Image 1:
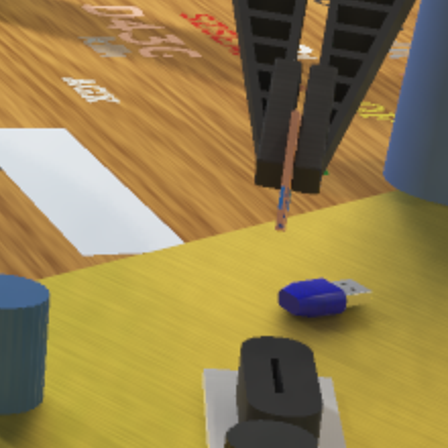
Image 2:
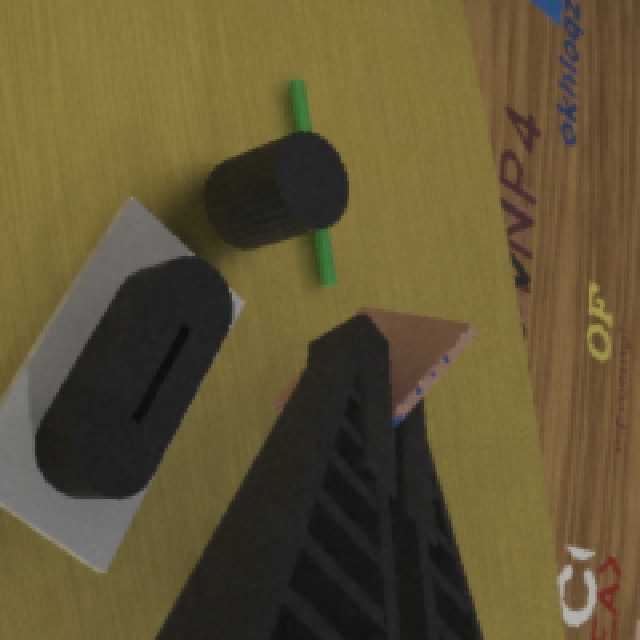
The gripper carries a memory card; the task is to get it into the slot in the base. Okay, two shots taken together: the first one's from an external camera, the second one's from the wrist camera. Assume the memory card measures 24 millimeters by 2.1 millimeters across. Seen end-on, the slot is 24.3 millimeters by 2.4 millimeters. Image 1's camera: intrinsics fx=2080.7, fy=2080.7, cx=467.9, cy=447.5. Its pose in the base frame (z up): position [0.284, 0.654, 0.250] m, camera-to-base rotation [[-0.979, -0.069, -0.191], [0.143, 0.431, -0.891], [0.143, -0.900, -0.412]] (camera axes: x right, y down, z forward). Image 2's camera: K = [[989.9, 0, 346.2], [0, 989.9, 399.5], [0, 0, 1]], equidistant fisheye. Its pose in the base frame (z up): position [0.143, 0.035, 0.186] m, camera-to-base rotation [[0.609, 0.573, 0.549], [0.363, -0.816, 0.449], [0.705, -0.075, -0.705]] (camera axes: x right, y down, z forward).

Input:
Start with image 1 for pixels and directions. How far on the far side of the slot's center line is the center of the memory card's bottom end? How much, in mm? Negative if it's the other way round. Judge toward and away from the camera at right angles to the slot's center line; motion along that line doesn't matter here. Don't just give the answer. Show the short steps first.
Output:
Image 1: leading end at (280, 231), slot at (277, 375)
Image 2: leading end at (319, 358), slot at (162, 372)
Let g be the gap along the axis, d the offset away from image 1's camera, and s the offset to the right in image 1
s ≈ -3.7 mm
In image 1 it looks 39.1 mm out along the axis: 0.92 g + 0.39 d = 39.1
In image 2 it looks 27.3 mm out along the axis: 0.57 g - 0.63 d - 0.53 s = 27.3
Solving: g = 43.0 mm, d = -1.3 mm
So: -1.3
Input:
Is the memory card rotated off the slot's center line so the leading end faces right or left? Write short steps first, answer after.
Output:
Leading end at (280, 231)
30 mm back along its center line: (296, 121)
If it were straight, that would be at (292, 124)
The difference has a component of 3.3 px right
At about 3.74 px/mm, that's 3.3 / 3.74 = 0.9 mm
Its rear end leans asin(0.9 / 30) = 2° that way, so its leading end points left
So: left
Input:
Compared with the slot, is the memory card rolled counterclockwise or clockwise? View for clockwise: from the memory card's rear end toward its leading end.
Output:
clockwise
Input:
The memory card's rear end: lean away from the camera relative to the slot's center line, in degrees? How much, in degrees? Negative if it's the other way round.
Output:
19
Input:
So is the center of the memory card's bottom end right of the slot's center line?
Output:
no
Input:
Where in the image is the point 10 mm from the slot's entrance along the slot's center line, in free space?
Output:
(280, 342)
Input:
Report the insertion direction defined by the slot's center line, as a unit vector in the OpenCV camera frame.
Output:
[-0.14, 0.90, 0.41]
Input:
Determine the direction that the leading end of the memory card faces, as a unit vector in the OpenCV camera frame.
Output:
[-0.15, 0.98, 0.09]
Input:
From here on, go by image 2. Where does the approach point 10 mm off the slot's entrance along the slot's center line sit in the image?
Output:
(190, 368)
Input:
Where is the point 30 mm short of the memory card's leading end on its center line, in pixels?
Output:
(417, 383)
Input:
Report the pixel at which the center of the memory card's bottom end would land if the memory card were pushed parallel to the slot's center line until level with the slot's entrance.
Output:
(176, 380)
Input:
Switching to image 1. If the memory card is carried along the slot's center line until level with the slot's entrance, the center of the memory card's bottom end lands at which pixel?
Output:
(264, 375)
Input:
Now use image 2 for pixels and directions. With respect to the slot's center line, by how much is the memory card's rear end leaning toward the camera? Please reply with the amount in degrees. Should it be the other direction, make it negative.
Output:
16
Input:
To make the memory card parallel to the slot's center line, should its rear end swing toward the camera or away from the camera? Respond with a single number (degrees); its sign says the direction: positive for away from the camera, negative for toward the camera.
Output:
16
